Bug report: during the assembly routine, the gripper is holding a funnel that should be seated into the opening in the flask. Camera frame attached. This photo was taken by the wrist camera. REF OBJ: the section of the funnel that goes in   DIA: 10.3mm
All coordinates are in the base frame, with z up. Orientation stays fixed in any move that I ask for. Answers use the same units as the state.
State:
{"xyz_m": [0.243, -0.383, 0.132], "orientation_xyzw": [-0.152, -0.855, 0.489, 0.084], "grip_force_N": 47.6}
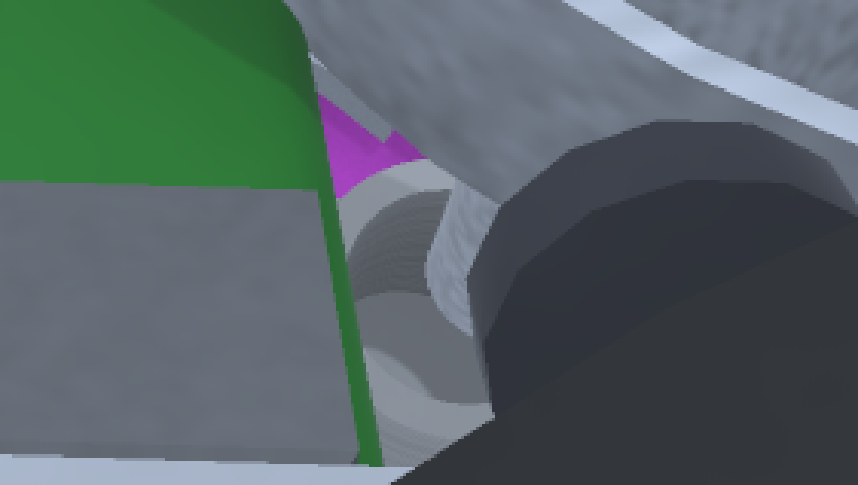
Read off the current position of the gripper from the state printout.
[0.243, -0.383, 0.132]
